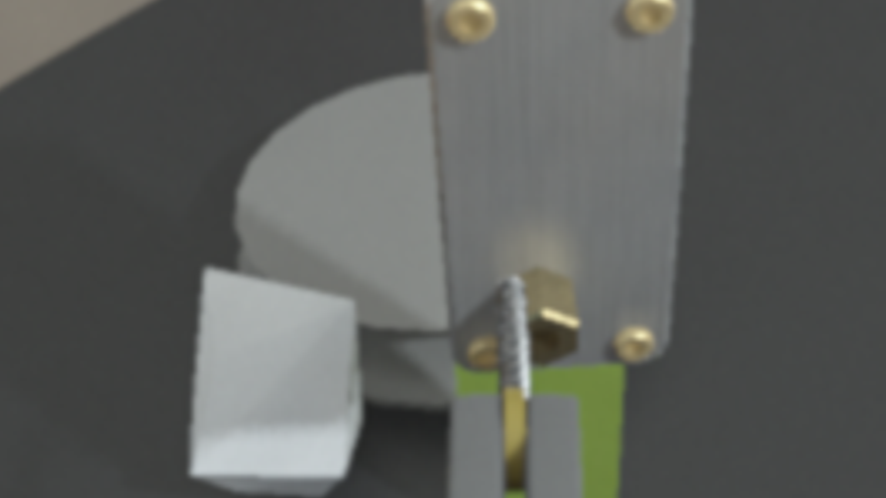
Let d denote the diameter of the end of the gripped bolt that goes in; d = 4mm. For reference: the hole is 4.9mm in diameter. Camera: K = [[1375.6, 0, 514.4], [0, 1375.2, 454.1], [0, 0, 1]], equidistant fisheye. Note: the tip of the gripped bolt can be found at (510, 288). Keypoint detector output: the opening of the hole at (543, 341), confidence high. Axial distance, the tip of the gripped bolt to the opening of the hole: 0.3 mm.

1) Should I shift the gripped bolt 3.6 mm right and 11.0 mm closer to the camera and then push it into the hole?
Not yet. That move goes the wrong way. Tilt the gripped bolt's rear end 3° right and 3° farther from the camera, pivoting on its leading end. Move the gripped bolt 3.6 mm right and 11.0 mm farther from the camera. Then guide it straight in.
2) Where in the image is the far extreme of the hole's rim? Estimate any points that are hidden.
(544, 353)
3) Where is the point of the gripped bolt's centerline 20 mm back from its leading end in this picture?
(513, 392)
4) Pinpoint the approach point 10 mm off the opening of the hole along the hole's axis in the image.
(549, 393)
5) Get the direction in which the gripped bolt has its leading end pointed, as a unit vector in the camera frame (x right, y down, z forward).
[-0.02, -0.73, 0.69]
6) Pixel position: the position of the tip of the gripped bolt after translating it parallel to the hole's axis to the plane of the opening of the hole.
(510, 286)
